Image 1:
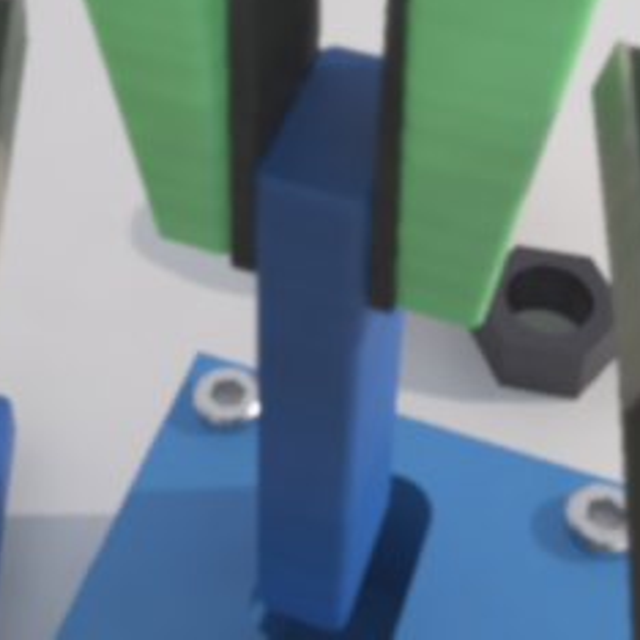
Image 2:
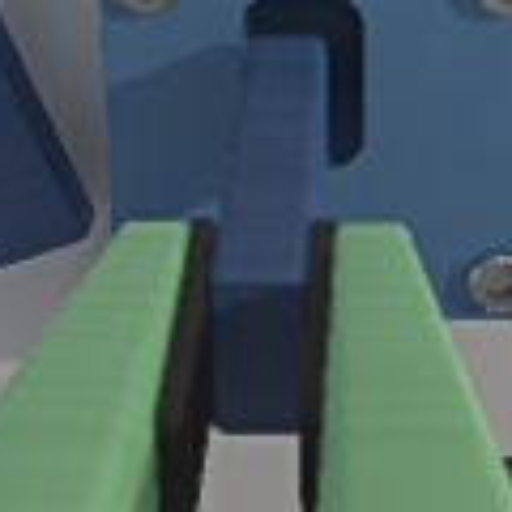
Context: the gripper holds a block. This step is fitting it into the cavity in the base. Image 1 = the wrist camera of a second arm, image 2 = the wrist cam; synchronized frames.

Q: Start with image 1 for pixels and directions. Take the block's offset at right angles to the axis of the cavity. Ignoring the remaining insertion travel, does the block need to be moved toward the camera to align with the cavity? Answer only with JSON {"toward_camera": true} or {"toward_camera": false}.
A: {"toward_camera": false}
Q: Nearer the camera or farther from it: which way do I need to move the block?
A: Farther from it.
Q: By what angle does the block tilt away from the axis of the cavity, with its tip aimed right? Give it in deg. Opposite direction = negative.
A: 0
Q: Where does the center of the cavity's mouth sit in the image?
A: [343, 556]
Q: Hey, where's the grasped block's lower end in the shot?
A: [324, 547]
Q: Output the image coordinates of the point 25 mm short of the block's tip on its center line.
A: [332, 369]
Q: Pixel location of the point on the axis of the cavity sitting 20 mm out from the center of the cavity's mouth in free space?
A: [349, 419]
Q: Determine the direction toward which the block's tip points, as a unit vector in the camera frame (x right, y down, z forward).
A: [0.04, 0.79, 0.61]
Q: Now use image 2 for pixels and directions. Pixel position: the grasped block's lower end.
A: [288, 101]
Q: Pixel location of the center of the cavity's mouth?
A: [303, 82]
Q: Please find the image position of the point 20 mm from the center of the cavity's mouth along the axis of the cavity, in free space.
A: [293, 163]
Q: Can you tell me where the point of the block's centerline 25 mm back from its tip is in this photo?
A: [275, 209]
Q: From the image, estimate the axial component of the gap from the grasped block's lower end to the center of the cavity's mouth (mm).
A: 2
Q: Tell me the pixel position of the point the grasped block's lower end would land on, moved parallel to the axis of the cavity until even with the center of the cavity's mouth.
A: [289, 92]
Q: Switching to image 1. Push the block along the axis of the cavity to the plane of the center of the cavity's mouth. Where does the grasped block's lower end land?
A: [323, 562]
